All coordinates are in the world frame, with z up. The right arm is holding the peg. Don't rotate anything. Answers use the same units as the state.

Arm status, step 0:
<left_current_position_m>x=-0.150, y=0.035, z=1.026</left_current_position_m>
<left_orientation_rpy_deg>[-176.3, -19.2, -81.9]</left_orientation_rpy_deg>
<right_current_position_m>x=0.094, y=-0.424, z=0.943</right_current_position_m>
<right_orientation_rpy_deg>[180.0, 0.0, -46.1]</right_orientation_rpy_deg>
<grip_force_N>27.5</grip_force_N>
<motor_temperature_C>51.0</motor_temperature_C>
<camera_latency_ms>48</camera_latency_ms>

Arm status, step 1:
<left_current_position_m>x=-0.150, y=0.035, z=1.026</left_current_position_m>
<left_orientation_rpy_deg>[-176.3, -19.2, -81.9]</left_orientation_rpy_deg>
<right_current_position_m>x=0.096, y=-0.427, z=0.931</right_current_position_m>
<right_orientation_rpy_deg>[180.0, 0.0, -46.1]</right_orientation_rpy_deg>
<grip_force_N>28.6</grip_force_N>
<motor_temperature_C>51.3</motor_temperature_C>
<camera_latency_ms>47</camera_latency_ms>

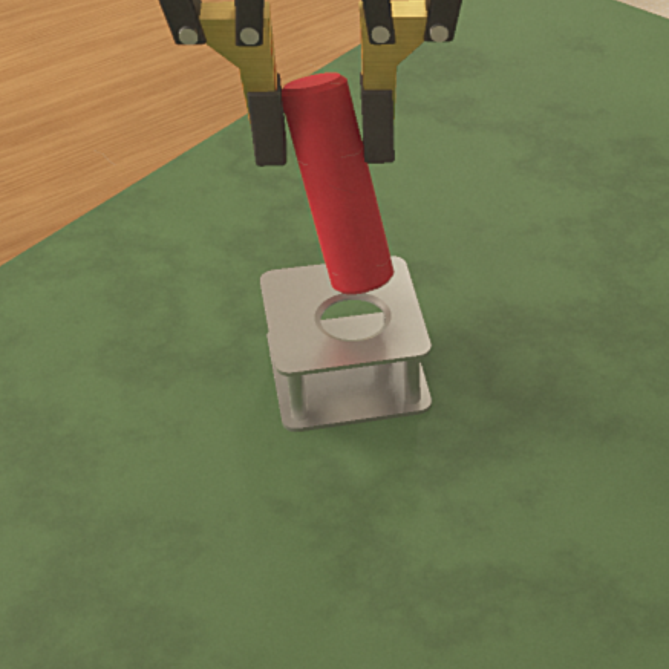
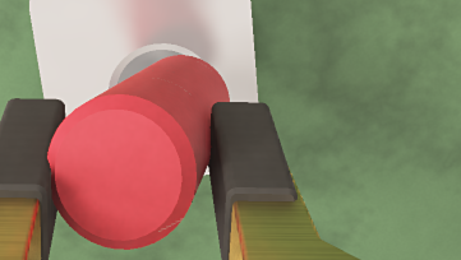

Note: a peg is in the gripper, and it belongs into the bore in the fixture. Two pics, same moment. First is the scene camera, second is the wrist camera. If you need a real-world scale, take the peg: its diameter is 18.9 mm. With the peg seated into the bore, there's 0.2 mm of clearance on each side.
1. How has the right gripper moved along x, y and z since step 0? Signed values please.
x=0.002, y=-0.003, z=-0.012
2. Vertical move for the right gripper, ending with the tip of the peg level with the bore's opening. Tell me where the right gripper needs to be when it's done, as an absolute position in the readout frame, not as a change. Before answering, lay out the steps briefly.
Now at x=0.096, y=-0.427, z=0.931
Move by x=0.000, y=0.000, z=-0.010
x: 0.096 + 0.000 = 0.096
y: -0.427 + 0.000 = -0.427
z: 0.931 - 0.010 = 0.921
Final answer: x=0.096, y=-0.427, z=0.921
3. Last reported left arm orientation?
[-176.3, -19.2, -81.9]
